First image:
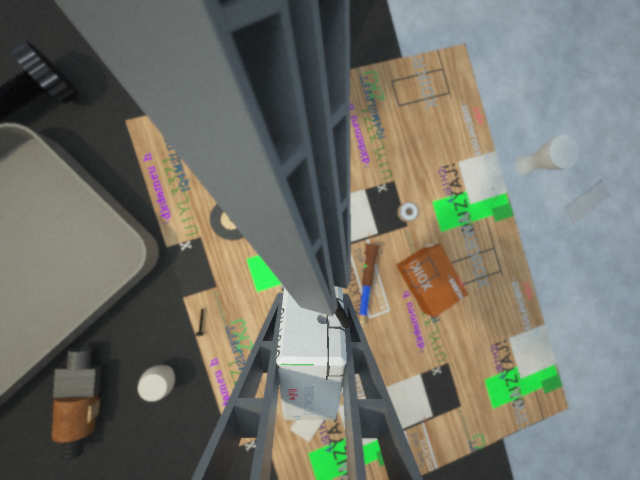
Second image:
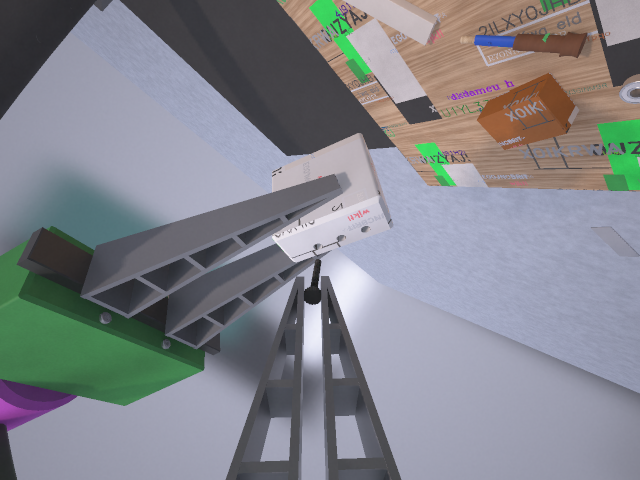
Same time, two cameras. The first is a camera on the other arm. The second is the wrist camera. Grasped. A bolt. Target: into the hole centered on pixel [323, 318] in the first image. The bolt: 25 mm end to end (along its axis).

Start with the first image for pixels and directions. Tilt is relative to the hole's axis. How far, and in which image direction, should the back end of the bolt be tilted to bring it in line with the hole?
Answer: 23° to the right

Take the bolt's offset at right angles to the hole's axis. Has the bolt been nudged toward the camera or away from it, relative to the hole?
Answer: Toward it

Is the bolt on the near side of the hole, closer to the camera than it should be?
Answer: Yes

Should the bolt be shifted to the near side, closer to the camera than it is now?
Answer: No

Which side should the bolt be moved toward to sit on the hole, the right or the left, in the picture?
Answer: left
